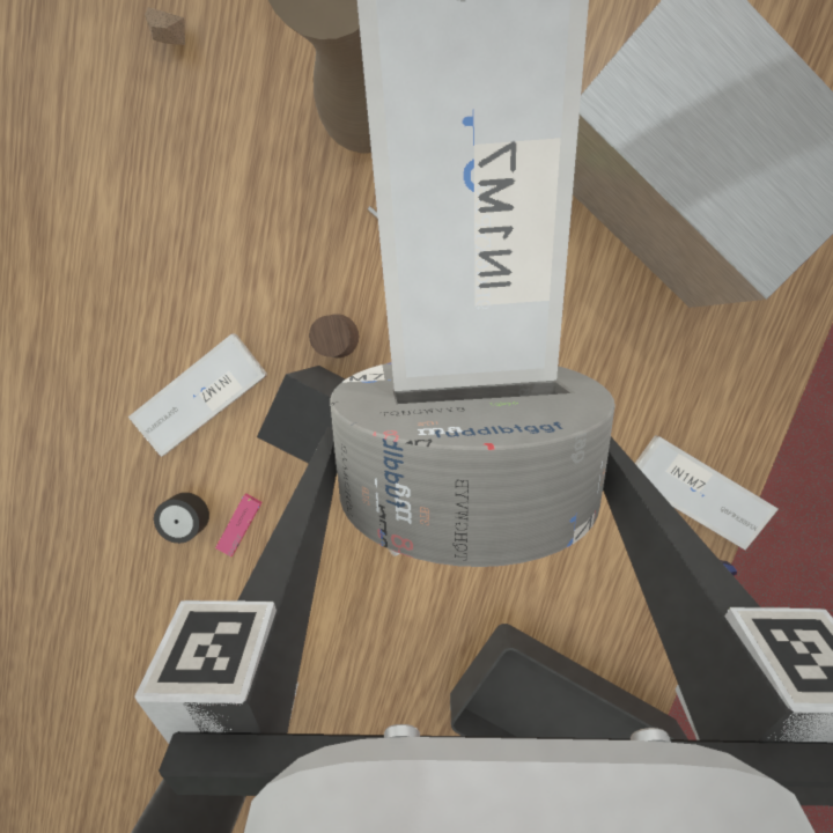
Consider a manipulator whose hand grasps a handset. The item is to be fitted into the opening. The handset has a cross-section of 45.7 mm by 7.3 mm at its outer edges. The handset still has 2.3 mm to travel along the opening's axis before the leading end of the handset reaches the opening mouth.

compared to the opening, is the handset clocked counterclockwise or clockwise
clockwise
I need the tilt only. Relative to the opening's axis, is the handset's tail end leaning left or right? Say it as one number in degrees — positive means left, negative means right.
+2
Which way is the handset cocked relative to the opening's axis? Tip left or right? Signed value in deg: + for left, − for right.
-2
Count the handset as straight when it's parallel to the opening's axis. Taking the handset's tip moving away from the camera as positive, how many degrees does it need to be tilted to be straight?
-6°
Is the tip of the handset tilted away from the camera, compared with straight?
Yes
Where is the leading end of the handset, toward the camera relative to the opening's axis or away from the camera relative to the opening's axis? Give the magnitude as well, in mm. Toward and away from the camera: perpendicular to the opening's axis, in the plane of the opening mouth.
Toward, 0.5 mm
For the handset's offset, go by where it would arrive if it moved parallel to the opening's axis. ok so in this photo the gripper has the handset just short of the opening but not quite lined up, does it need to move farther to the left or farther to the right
farther to the right
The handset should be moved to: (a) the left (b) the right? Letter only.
b
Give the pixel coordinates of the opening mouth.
(481, 391)
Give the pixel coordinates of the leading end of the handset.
(473, 384)
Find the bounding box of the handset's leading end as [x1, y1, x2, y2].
[398, 375, 551, 392]
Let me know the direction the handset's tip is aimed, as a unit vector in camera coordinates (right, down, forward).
[0.07, 0.89, 0.46]
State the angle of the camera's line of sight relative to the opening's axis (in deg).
71°
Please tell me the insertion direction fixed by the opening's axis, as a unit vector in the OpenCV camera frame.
[0.03, 0.93, 0.37]
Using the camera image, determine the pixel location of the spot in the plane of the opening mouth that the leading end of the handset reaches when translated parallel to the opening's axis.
(473, 391)
